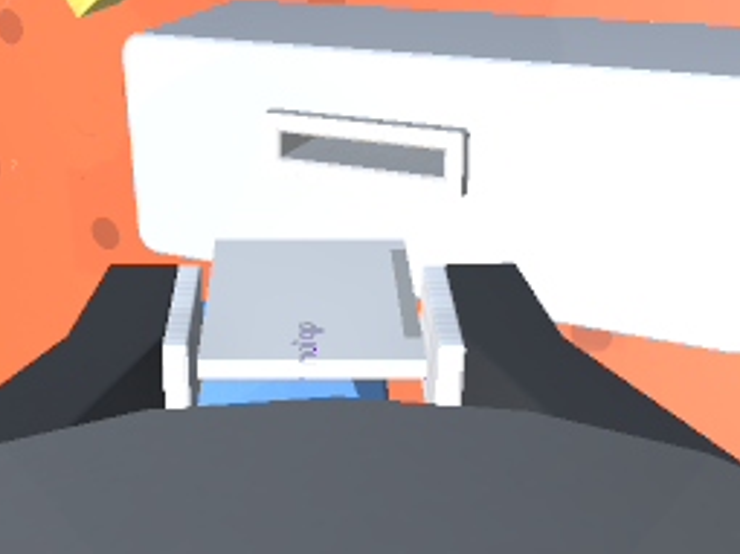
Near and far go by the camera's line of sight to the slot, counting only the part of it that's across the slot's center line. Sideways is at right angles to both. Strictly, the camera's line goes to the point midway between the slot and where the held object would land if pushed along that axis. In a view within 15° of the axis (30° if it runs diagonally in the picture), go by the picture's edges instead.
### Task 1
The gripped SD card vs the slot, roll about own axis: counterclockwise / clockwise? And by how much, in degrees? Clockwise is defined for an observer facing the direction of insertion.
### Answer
2° clockwise
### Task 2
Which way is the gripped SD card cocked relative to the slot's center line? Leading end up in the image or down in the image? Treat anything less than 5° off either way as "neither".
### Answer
Up
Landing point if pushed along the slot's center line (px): (386, 191)
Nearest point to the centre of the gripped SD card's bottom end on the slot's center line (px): (277, 205)
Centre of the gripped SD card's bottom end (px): (309, 246)
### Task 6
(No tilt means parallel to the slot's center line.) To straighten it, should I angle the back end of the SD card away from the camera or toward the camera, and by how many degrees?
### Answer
Away from the camera, 21 degrees
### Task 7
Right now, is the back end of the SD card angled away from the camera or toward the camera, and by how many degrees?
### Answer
Toward the camera, 21 degrees
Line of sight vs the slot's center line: 30°
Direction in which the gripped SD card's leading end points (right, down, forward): [0.04, -0.48, 0.87]
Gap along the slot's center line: 2.37 cm
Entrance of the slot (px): (357, 154)
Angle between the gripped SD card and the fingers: 0°
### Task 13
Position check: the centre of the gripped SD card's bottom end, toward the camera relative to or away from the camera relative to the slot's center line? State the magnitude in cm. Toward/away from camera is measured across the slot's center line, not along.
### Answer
0.07 cm toward
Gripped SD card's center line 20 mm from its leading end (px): (310, 318)
